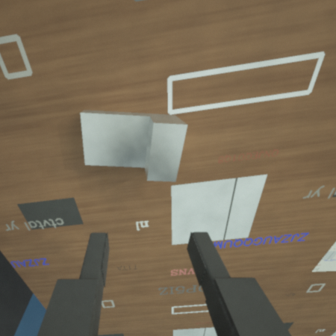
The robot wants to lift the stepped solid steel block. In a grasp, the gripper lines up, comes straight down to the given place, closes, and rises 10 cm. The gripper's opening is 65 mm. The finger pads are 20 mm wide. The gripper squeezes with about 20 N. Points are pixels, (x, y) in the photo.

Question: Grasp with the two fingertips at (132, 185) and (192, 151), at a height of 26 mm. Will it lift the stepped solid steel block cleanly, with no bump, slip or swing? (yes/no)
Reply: no
